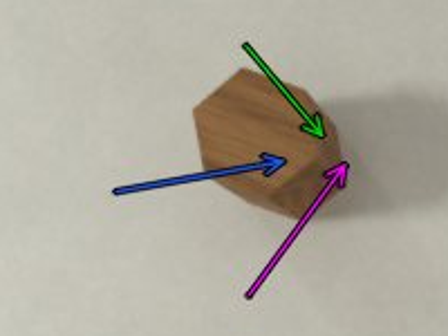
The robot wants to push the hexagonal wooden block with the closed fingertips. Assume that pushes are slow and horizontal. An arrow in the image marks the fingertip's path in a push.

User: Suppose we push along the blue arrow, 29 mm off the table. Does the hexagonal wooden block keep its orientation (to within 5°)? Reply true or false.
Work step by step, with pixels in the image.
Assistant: The push goes from (115, 191) to (282, 161).
In the image, it goes mostly right.
The center of mass is at (274, 149). Projected to the push's height, it's at (269, 144).
The push's line passes below the center of mass.
Pushing right, below the center of mass, turns it counterclockwise.
Answer: false
